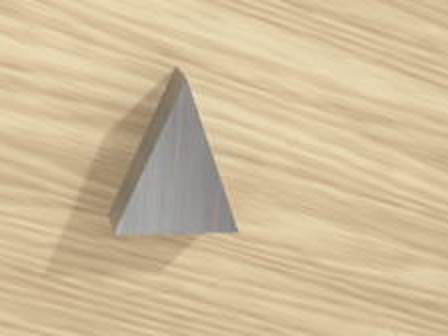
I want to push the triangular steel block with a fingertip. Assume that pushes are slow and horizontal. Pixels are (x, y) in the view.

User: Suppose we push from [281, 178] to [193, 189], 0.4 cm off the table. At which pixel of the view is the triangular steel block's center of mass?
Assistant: [174, 175]

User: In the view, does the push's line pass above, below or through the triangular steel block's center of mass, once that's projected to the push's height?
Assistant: Below it

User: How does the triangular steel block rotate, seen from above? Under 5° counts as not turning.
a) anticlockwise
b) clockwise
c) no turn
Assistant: b
